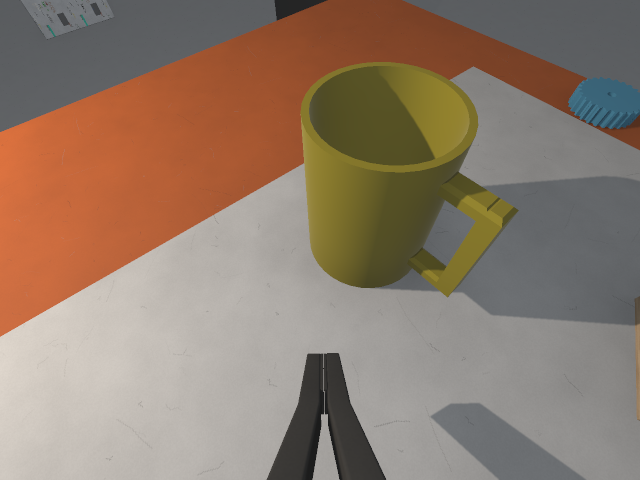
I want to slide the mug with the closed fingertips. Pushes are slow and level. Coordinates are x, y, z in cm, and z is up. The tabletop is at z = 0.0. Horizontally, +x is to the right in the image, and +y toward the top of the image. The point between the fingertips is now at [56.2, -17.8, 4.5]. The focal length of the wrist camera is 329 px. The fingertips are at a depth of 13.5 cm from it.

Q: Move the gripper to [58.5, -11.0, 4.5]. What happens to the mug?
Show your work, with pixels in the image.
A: The push goes from [323, 364] to [367, 228].
In the image, it goes mostly up.
The center of mass is at [380, 202].
The push's line passes through the center of mass.
Pushing up, through the center of mass, slides it with almost no turn.
Answer: It slides along with almost no turn.
